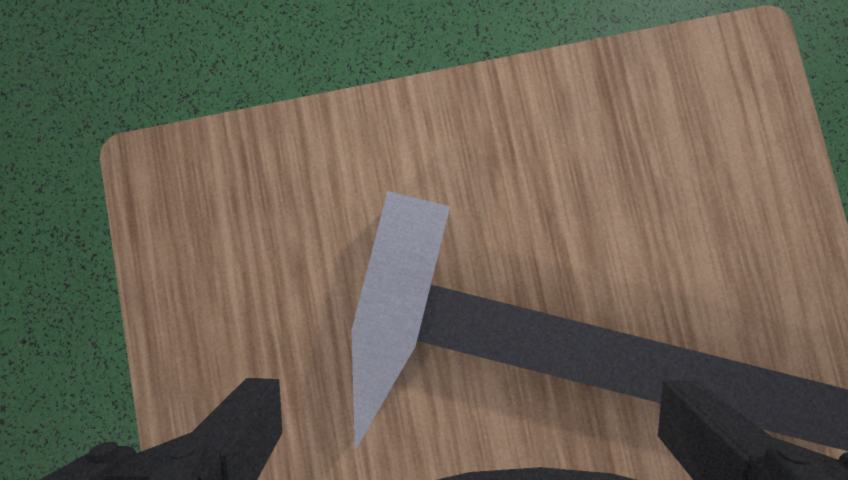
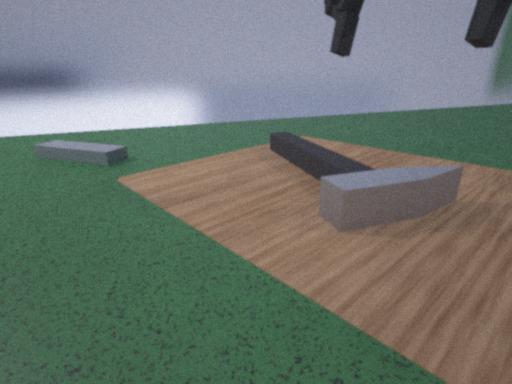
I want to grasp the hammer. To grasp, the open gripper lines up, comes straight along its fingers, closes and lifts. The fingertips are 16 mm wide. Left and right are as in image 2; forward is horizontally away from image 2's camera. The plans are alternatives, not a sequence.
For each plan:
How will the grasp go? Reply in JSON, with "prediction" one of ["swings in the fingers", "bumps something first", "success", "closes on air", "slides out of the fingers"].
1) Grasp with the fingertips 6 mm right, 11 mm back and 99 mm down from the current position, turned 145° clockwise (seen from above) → {"prediction": "slides out of the fingers"}
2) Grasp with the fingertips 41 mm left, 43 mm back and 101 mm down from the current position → {"prediction": "swings in the fingers"}
